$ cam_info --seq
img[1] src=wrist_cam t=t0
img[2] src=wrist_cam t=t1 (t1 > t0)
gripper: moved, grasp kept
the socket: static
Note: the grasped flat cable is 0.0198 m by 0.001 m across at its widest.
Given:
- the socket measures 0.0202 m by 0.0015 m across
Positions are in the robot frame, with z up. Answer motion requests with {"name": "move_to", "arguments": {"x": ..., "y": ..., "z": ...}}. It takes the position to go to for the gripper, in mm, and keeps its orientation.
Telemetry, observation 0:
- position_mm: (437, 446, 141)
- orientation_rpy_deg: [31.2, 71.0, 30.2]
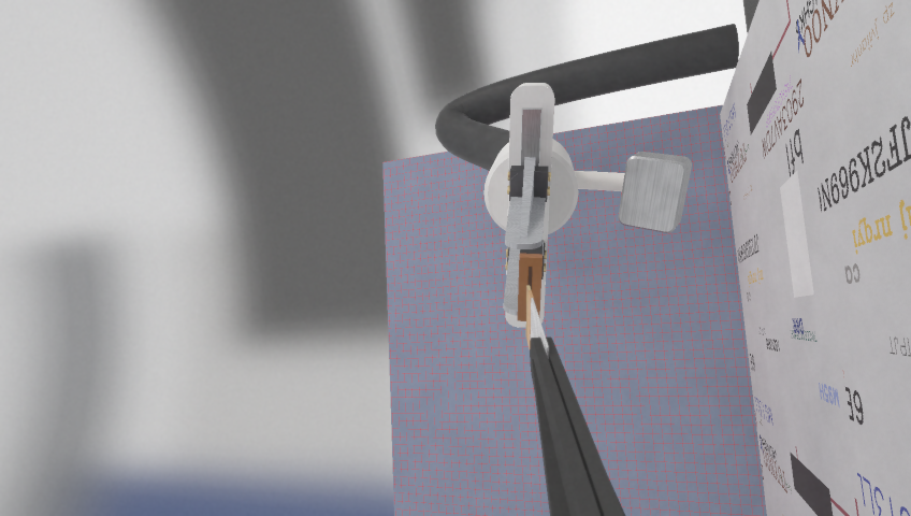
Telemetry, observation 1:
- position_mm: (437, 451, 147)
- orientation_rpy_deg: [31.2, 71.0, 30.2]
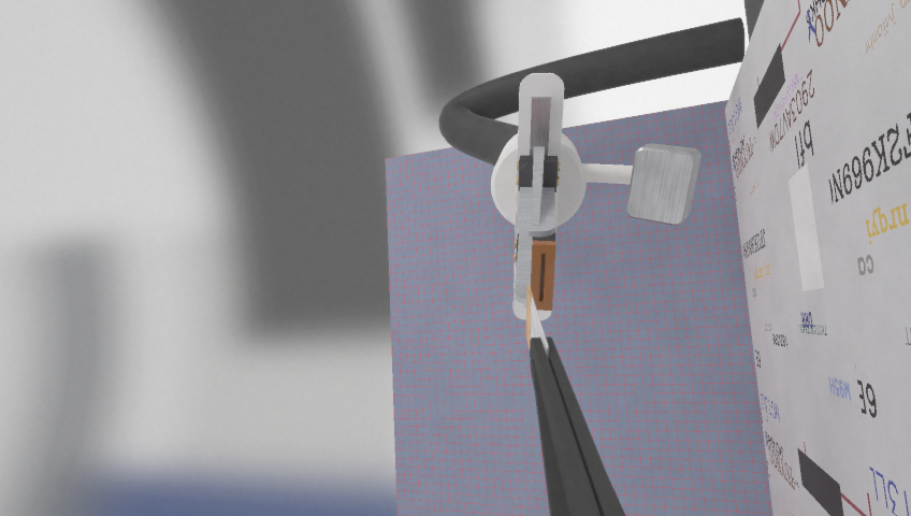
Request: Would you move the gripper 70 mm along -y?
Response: {"name": "move_to", "arguments": {"x": 437, "y": 381, "z": 147}}
